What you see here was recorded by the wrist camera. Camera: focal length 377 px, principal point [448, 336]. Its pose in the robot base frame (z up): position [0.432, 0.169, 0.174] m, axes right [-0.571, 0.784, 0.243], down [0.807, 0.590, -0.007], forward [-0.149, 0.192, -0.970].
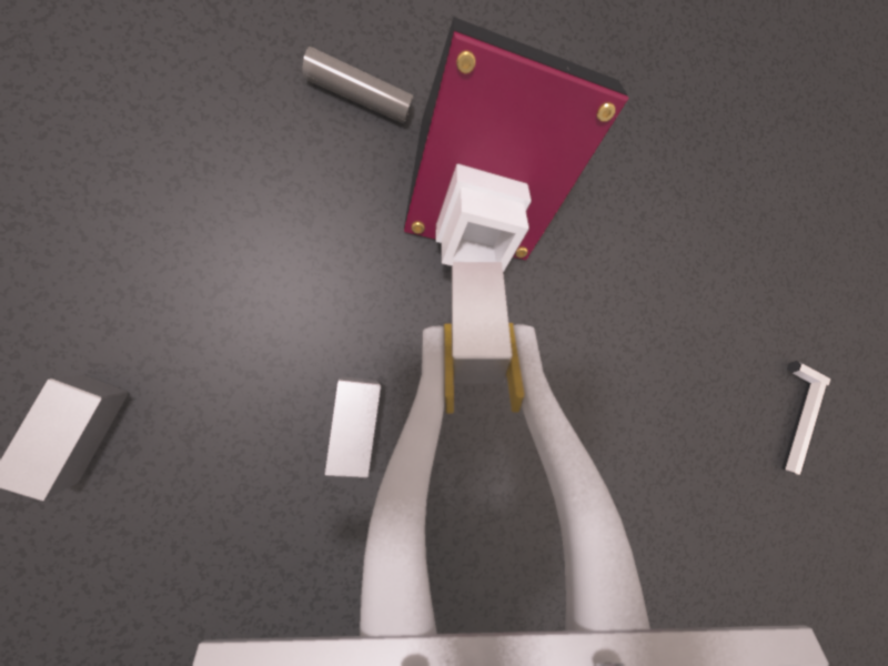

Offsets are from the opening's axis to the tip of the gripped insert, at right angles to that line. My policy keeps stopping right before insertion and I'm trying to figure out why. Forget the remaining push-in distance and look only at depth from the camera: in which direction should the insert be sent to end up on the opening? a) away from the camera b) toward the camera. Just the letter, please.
a
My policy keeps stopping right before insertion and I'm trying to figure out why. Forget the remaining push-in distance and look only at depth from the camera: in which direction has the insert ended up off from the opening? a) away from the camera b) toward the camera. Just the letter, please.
b
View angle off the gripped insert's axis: 47°
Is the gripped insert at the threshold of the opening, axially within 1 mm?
No
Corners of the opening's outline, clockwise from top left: [467, 221], [516, 233], [496, 268], [452, 259]
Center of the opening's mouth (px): [483, 246]
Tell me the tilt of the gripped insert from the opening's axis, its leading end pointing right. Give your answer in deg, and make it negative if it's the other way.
1
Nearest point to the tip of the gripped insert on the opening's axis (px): [485, 279]
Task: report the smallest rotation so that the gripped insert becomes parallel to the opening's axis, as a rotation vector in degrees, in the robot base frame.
[1, -1, 0]
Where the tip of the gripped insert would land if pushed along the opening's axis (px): [473, 245]
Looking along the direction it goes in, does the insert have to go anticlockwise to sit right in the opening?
No
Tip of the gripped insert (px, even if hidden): [475, 277]
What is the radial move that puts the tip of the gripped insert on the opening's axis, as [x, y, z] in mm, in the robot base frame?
[-1.8, 3.3, 0.3]
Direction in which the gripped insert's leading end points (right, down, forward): [0.00, -0.83, 0.56]
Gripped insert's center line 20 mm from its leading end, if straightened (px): [478, 322]
